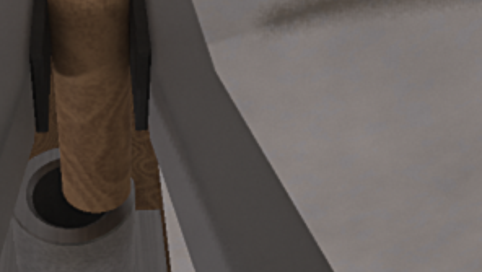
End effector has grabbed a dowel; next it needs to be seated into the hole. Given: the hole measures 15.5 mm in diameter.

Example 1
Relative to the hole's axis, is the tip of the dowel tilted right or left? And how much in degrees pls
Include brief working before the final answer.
Tip at (97, 188)
30 mm back along its center line: (91, 59)
If it were straight, that would be at (93, 65)
The difference has a component of 2.0 px left
At about 6.11 px/mm, that's 2.0 / 6.11 = 0.3 mm
Its back end leans asin(0.3 / 30) = 1° that way, so its tip points right
=> right, 1°

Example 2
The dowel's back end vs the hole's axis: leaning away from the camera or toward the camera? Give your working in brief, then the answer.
If it were straight, the dowel would be seen about 40° from end-on
It's seen about 44° from end-on
Its back end leans 44 - 40 = 4° away from the camera, so its tip points toward the camera
=> away

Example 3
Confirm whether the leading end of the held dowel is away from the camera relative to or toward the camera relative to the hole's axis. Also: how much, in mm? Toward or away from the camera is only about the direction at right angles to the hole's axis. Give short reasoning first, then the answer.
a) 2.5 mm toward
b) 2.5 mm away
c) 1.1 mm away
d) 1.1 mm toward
Tip at (97, 188), hole at (71, 191)
Gap along the axis ≈ 3.3 mm
Pushed straight in, it lands at (97, 200)
Its miss has a component of 10.2 px toward the camera
Scale that way ≈ 4.13 px/mm
Offset = 10.2 / 4.13 = 2.5 mm
=> a

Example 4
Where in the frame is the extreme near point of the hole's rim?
(72, 224)

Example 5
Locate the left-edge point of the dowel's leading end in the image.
(66, 190)

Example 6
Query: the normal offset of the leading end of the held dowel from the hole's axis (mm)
5.4 mm
